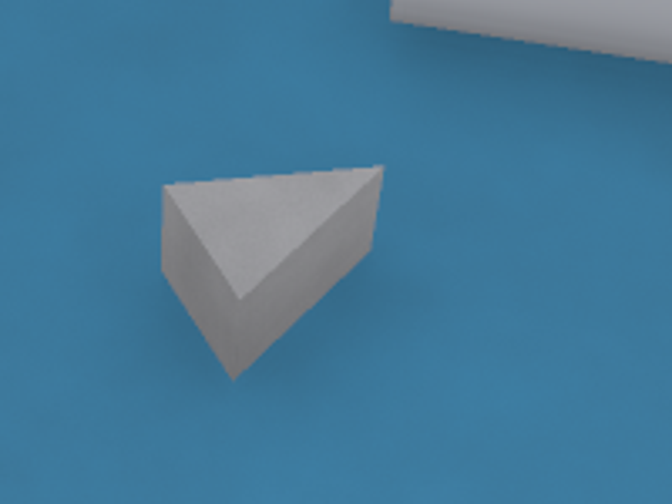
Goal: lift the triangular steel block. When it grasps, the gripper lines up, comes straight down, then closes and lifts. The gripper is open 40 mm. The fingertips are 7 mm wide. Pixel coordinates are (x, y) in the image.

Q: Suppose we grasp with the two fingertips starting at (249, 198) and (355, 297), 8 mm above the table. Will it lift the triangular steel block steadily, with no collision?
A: Yes.
